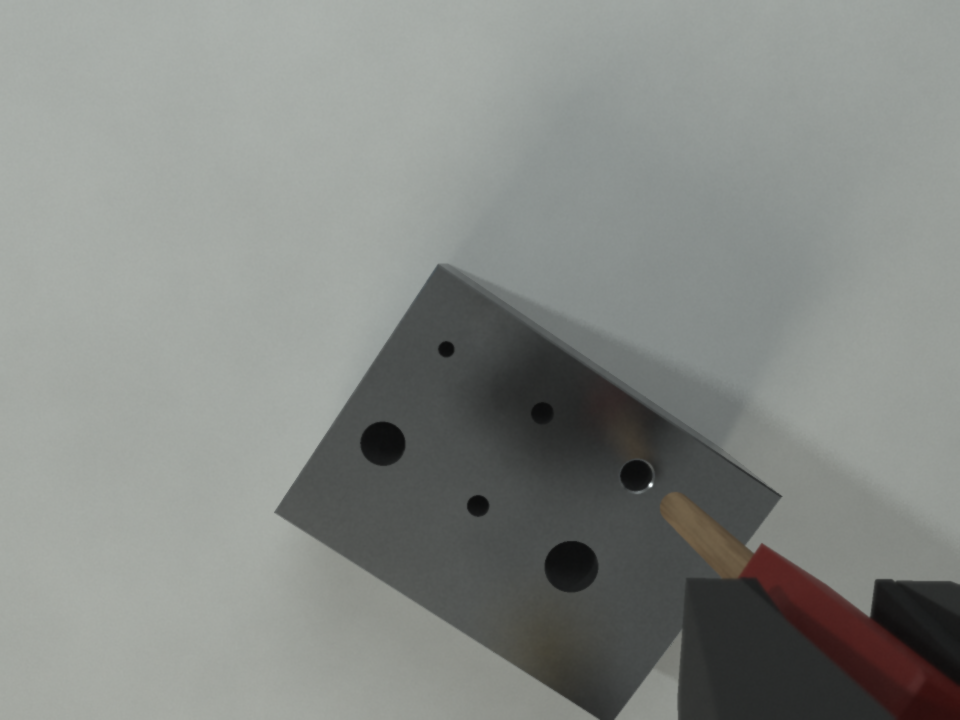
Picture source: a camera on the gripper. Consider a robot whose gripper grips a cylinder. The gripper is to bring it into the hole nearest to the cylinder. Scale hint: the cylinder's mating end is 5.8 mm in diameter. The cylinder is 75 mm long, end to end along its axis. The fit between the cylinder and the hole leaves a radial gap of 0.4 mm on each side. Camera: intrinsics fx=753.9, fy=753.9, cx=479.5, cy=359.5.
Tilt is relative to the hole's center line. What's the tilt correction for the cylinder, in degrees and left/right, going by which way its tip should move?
3° right
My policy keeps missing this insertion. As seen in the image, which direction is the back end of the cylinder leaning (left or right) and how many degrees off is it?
Right, 3 degrees
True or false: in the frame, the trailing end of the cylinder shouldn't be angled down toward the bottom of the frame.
False
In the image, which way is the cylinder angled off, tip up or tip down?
Tip down
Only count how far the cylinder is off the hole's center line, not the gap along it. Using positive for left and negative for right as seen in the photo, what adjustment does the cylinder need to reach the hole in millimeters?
+4.8 mm
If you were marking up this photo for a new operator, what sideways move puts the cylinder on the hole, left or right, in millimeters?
Left, 4.8 mm
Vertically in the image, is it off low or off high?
Low
